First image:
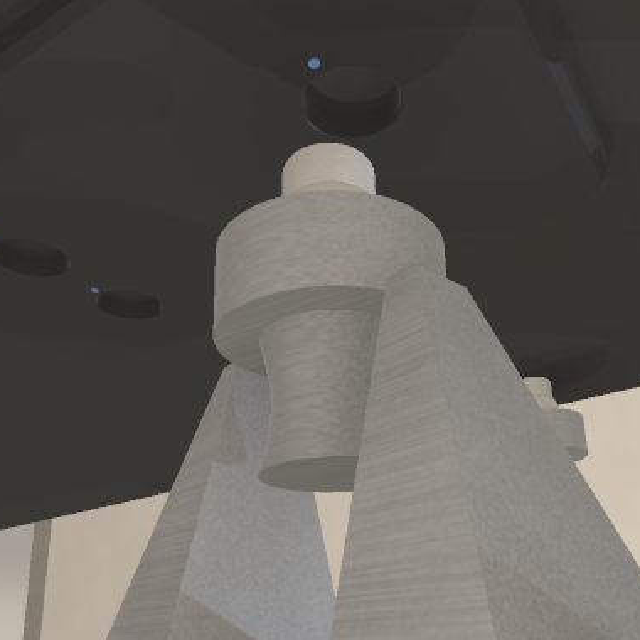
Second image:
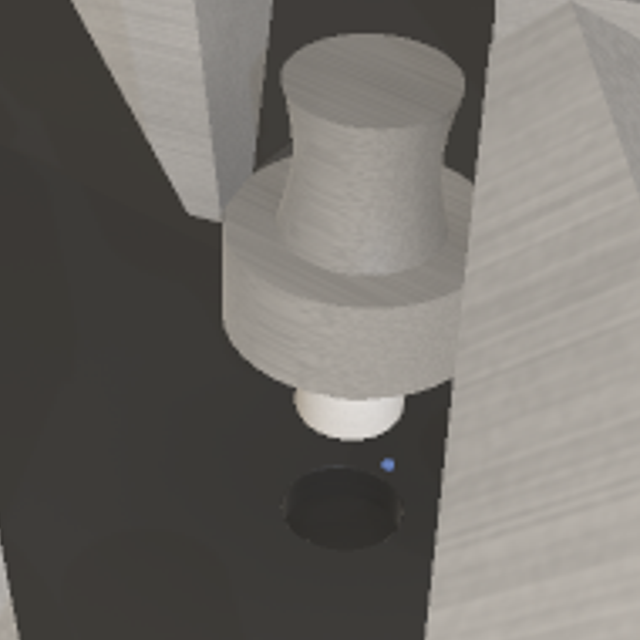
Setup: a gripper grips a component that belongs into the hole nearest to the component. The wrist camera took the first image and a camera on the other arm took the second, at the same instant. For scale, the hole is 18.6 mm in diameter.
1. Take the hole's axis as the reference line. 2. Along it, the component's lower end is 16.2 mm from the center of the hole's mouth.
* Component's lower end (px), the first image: [328, 172]
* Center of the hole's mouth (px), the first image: [351, 105]
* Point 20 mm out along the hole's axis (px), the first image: [355, 196]
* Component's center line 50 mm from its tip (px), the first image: [335, 442]
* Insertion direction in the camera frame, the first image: [-0.03, -0.95, 0.30]
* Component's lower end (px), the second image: [348, 405]
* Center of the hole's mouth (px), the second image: [342, 506]
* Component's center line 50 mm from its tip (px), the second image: [370, 115]
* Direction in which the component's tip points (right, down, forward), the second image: [-0.01, 0.73, 0.69]
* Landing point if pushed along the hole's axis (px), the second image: [343, 484]
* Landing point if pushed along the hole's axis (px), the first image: [326, 97]
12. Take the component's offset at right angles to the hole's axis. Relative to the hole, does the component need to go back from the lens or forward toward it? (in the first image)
Back from the lens, 2.1 mm.
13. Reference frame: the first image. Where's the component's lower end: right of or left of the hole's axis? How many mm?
Left, 4.7 mm
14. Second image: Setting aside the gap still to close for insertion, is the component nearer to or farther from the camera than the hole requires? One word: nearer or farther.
farther
